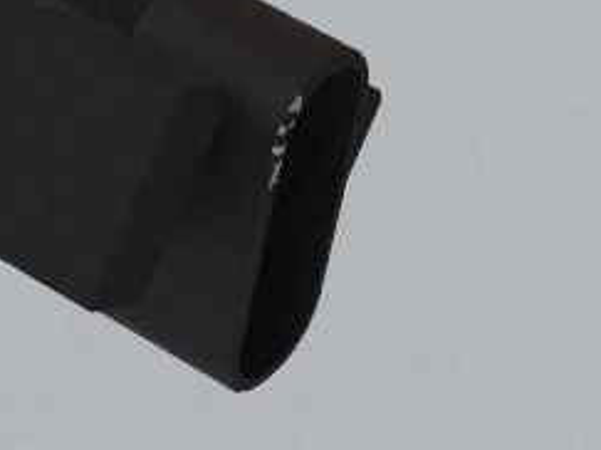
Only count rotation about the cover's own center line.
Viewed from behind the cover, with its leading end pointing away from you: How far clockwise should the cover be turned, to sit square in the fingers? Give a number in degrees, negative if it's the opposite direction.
-23.8

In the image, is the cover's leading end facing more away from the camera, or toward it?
Toward
